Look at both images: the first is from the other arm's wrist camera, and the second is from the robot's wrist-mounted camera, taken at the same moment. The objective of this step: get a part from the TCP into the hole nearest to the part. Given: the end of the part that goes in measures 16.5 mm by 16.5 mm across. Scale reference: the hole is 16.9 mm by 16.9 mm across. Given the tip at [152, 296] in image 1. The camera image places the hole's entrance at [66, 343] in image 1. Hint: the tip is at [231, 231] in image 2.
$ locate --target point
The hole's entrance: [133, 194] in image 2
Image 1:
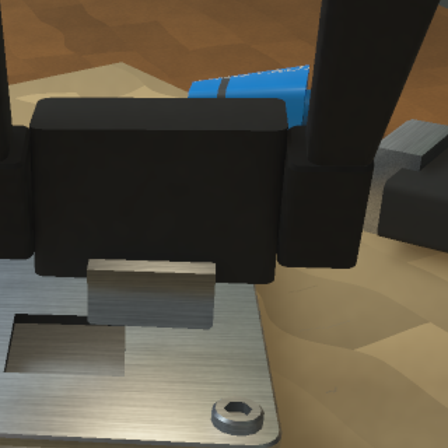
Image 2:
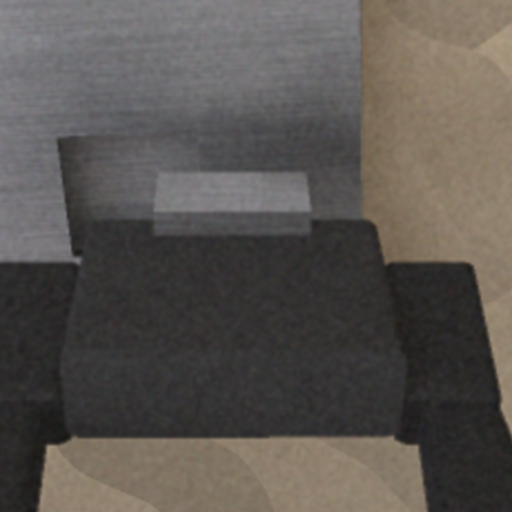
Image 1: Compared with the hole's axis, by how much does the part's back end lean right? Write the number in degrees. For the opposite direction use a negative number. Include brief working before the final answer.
Tip at [152, 296]
20 mm back along its center line: [155, 166]
If it were straight, that would be at [157, 164]
The difference has a component of 2.5 px left
At about 7.74 px/mm, that's 2.5 / 7.74 = 0.3 mm
Its back end leans asin(0.3 / 20) = 1° that way, so its tip points right
Final answer: -1

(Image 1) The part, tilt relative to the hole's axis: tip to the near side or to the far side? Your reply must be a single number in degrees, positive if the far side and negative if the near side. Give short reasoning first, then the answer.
If it were straight, the part would be seen about 61° from end-on
It's seen about 59° from end-on
Its back end leans 61 - 59 = 2° to the near side, so its tip points to the far side
Final answer: 2

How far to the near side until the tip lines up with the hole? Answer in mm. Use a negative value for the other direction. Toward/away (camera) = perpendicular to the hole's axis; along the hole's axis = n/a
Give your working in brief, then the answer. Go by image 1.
Image 1: tip at [152, 296], hole at [66, 343]
Image 2: tip at [231, 231], hole at [133, 194]
Let g be the gap along the axis, d the offset away from image 1's camera, and s the offset to the right in image 1
s ≈ 12.0 mm
In image 1 it looks 6.6 mm out along the axis: 0.86 g + 0.52 d - 0.02 s = 6.6
In image 2 it looks 2.7 mm out along the axis: 0.49 g - 0.85 d - 0.19 s = 2.7
Solving: g = 8.5 mm, d = -0.9 mm
Final answer: -0.9
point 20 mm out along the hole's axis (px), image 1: [66, 219]
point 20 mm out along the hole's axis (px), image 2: [120, 286]
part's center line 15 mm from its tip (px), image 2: [232, 311]
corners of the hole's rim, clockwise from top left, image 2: [56, 137], [196, 129], [206, 249], [72, 257]
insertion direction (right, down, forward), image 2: [-0.02, -0.40, 0.91]
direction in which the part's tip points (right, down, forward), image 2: [-0.01, -0.45, 0.90]
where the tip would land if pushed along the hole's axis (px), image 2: [230, 194]
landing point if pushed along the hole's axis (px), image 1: [149, 349]
